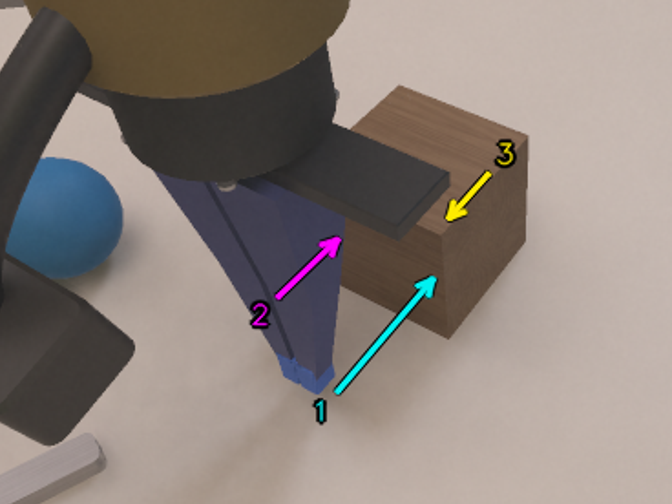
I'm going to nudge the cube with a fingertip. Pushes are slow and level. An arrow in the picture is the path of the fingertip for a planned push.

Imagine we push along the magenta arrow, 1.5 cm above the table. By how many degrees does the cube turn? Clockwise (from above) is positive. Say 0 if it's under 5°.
11
